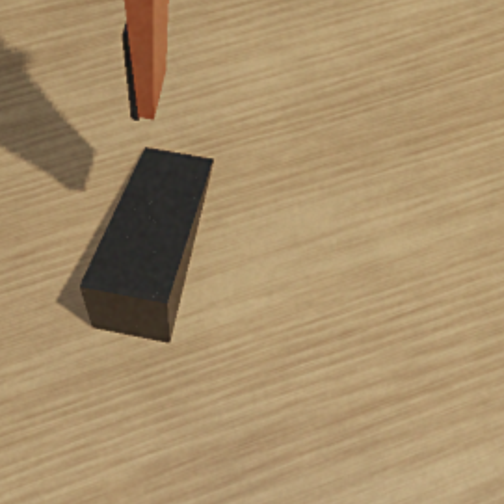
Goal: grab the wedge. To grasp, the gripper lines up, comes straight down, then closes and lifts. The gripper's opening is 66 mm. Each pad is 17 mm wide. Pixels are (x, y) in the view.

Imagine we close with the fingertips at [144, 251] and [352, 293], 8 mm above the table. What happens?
A finger hits the wedge on the way in.
